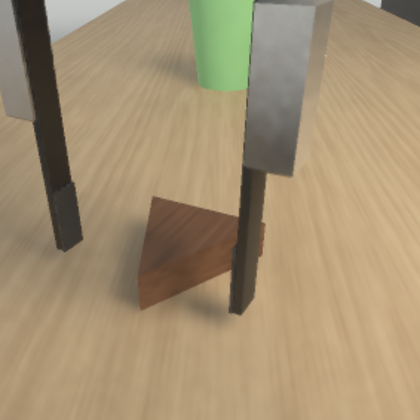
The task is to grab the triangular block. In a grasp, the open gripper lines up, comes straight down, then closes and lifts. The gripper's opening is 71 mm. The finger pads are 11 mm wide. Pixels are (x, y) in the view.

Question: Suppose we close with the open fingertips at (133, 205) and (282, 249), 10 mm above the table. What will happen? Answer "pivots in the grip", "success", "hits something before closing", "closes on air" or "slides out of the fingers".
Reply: success
